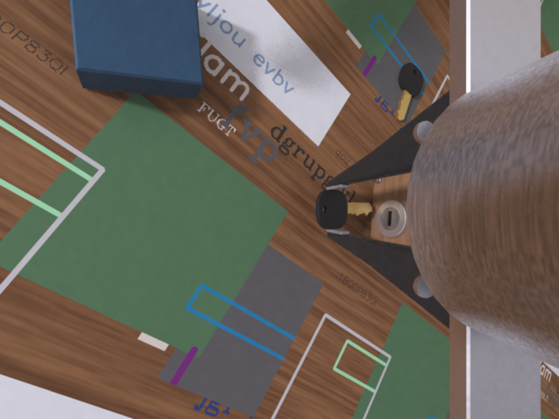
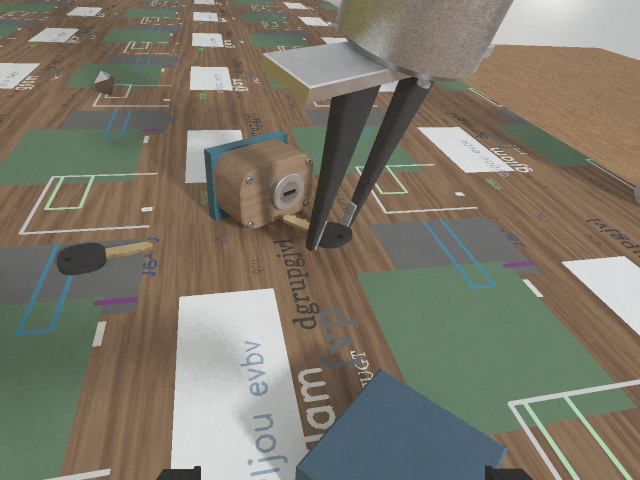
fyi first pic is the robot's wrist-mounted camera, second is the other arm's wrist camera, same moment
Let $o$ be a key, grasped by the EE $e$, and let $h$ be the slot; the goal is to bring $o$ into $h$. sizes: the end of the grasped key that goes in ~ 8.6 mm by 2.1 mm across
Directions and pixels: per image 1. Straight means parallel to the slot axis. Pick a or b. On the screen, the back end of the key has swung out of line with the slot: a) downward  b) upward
a
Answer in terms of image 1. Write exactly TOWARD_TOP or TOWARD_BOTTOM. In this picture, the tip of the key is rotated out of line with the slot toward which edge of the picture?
TOWARD_TOP
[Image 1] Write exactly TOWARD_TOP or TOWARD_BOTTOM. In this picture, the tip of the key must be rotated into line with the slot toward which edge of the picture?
TOWARD_BOTTOM
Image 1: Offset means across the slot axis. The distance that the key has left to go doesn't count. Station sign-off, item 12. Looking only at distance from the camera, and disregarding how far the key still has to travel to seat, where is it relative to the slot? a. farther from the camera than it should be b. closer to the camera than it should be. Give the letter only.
a
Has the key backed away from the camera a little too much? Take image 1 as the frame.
Yes
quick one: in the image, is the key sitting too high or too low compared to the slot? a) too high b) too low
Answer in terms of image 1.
a
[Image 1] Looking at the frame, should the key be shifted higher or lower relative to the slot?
Lower
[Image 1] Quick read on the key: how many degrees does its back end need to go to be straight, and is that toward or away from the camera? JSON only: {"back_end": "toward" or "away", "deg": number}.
{"back_end": "away", "deg": 8}
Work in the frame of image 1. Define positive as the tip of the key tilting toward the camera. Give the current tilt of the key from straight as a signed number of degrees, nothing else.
-8
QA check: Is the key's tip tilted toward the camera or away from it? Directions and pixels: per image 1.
The tip is tilted 8° away from the camera.
